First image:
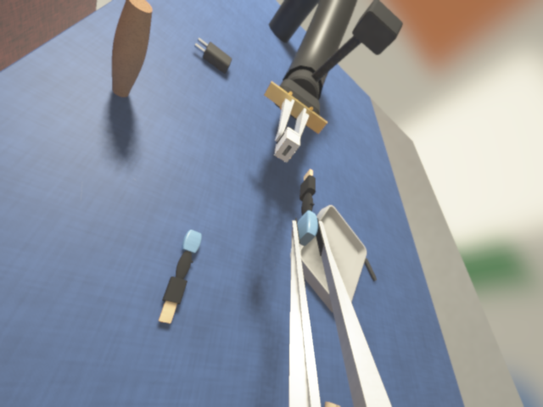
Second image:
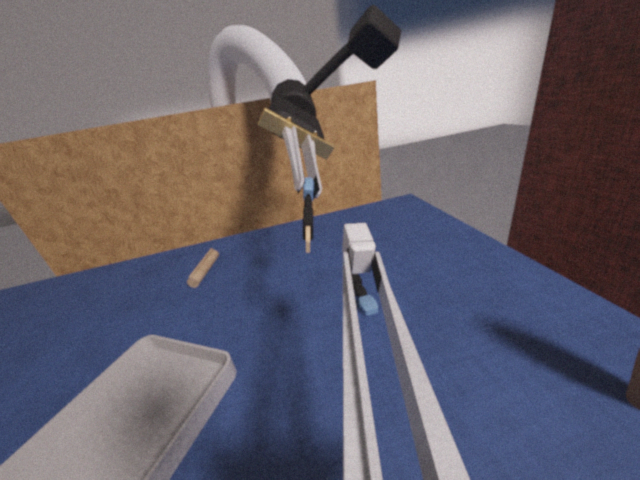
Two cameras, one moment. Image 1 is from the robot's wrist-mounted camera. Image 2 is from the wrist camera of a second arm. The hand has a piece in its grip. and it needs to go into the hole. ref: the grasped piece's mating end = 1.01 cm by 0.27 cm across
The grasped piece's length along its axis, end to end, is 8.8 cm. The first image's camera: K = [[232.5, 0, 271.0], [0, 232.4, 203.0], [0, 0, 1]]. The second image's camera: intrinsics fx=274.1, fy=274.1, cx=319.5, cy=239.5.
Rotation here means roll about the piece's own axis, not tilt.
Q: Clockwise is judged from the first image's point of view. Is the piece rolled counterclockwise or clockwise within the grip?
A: clockwise

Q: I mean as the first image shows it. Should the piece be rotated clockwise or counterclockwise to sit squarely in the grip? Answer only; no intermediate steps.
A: counterclockwise

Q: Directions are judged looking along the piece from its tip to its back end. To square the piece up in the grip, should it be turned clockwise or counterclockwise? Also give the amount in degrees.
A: clockwise, 29 deg

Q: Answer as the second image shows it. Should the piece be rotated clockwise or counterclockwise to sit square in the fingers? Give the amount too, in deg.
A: clockwise, 29 deg
